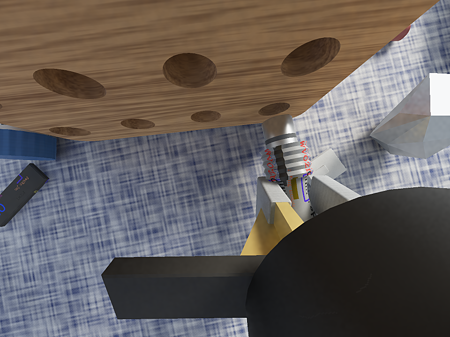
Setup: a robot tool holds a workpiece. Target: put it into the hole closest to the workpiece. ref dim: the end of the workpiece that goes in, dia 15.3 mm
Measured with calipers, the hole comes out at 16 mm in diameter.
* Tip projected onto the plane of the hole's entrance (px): [274, 108]
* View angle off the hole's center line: 70°
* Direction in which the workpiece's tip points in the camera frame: [-0.20, -0.98, 0.04]
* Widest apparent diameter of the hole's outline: 32 px
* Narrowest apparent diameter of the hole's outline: 11 px
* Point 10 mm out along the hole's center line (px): [275, 128]
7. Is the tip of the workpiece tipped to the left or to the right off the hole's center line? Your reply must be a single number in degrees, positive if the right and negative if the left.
-5
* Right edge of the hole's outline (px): [289, 105]
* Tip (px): [276, 120]
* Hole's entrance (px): [273, 109]
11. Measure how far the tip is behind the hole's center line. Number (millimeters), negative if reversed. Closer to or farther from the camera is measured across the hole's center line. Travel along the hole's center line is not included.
-1.5
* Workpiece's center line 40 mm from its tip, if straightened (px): [285, 198]
